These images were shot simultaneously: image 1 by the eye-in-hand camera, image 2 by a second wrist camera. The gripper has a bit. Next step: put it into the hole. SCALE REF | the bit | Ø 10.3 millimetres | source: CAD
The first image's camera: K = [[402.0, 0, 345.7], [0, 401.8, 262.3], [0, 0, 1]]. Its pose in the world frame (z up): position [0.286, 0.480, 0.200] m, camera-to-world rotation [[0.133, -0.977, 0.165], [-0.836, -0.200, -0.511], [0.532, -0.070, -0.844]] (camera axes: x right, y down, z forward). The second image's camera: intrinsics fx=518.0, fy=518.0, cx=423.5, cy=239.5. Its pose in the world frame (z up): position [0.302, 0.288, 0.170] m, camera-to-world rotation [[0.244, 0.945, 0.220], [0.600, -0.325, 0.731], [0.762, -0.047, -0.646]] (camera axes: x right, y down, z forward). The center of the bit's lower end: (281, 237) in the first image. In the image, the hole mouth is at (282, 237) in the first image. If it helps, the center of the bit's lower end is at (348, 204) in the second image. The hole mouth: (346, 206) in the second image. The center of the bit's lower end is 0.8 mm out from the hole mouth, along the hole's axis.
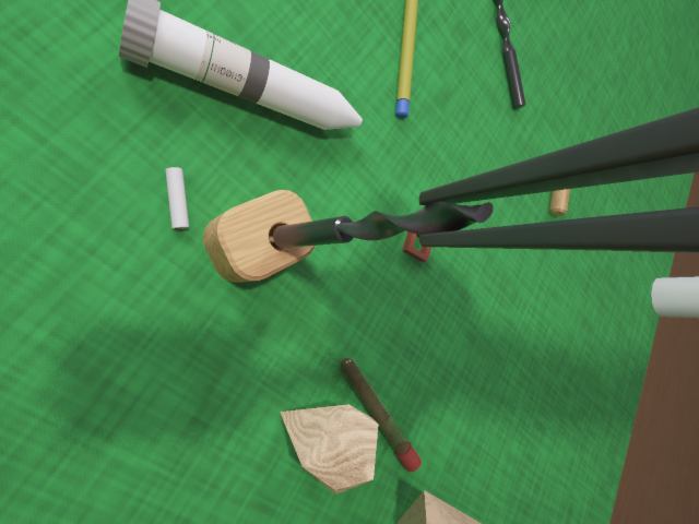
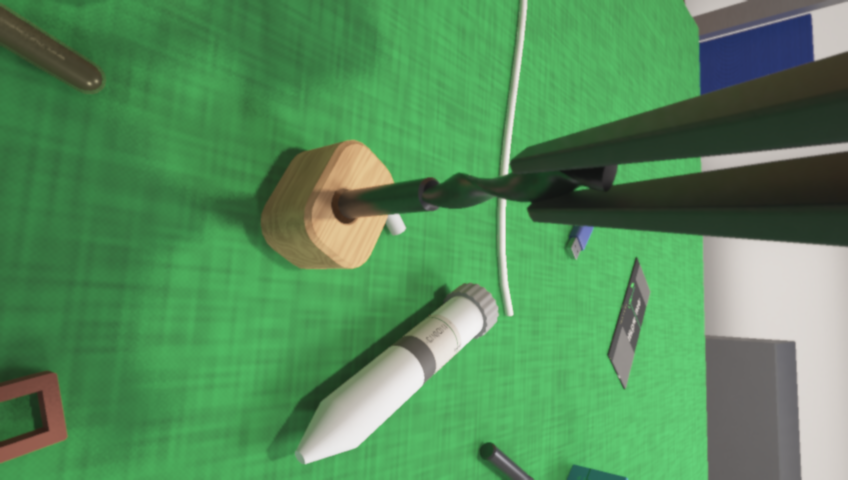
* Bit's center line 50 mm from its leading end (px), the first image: (354, 228)
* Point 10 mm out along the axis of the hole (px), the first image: (291, 234)
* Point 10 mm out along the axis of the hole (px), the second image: (365, 203)
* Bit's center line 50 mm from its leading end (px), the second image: (442, 192)
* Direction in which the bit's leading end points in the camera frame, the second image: [-0.65, 0.02, 0.76]
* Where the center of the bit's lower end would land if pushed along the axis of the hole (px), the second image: (347, 204)
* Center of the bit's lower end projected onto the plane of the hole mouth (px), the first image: (280, 237)
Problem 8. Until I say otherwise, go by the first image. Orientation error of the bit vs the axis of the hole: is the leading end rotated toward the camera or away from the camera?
Toward
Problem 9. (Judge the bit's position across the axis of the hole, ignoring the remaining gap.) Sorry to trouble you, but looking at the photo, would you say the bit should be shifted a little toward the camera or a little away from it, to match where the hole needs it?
away
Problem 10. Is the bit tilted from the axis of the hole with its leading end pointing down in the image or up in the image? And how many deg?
Up, 6 degrees
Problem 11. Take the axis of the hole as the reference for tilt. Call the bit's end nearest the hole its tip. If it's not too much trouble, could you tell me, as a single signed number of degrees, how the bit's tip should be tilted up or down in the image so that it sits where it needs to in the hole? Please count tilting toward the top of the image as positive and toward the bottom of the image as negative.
-6°
